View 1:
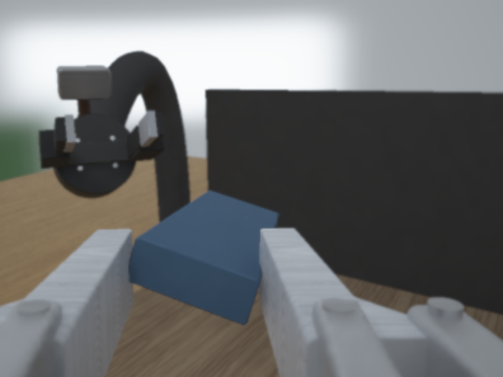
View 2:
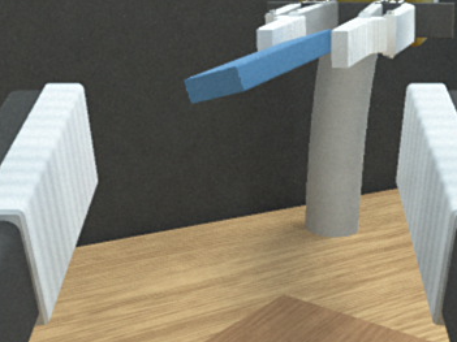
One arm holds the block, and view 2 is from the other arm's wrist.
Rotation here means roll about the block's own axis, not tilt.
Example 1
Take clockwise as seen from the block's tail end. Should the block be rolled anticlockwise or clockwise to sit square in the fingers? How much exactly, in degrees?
17° anticlockwise

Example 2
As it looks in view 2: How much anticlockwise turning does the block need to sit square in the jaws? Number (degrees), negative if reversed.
-17

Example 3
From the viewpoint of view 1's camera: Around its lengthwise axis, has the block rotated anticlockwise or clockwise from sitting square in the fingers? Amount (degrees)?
17° clockwise

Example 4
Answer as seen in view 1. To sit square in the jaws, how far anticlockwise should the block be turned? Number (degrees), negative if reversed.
17

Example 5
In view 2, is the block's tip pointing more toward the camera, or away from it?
Toward
